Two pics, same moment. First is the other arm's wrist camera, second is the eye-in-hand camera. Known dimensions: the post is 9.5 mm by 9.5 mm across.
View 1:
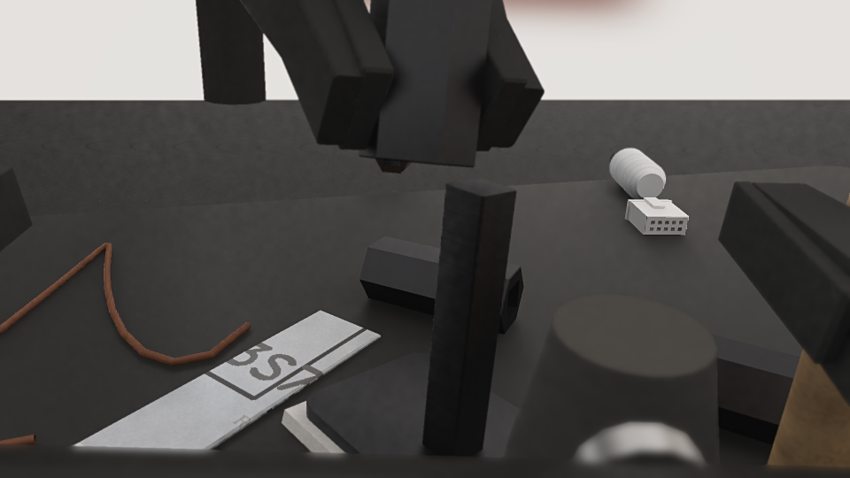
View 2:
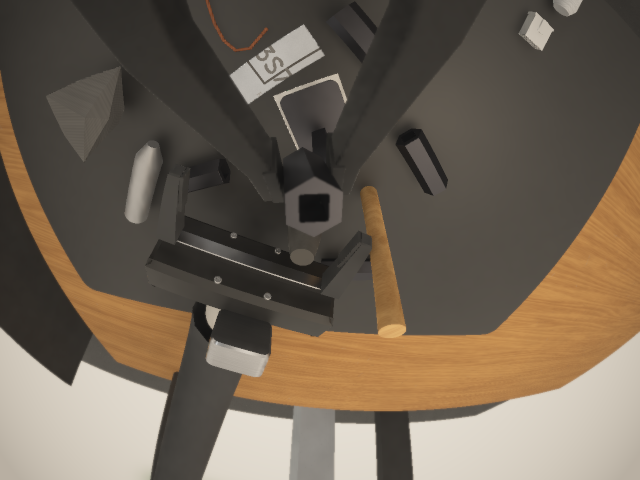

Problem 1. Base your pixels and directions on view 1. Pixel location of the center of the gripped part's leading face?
(415, 162)
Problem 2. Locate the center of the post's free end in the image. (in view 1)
(481, 186)
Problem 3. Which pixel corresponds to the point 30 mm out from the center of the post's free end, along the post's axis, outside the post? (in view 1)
(501, 9)
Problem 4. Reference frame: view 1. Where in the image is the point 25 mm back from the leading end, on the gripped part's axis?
(428, 17)
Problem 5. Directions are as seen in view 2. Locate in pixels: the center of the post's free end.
(325, 174)
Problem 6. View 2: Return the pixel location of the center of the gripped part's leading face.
(302, 168)
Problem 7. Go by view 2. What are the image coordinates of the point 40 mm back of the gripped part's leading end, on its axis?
(311, 199)
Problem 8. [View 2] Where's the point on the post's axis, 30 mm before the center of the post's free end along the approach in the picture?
(329, 208)
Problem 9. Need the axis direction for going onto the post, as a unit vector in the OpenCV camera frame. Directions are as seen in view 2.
[-0.04, -0.65, 0.76]
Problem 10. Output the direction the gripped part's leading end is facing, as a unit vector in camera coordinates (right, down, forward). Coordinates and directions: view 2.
[-0.14, -0.50, 0.85]
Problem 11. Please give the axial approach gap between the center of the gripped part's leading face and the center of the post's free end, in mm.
4 mm
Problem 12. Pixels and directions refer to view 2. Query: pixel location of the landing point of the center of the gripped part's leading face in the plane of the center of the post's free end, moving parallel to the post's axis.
(302, 165)
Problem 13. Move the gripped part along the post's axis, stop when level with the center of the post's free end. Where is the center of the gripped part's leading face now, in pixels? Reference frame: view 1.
(414, 181)
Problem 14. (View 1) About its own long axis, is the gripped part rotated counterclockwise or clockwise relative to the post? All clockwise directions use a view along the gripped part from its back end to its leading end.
clockwise
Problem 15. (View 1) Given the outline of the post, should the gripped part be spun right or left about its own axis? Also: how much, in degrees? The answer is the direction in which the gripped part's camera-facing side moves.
right, 22°
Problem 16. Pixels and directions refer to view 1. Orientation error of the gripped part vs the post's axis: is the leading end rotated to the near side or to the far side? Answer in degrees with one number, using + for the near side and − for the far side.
12
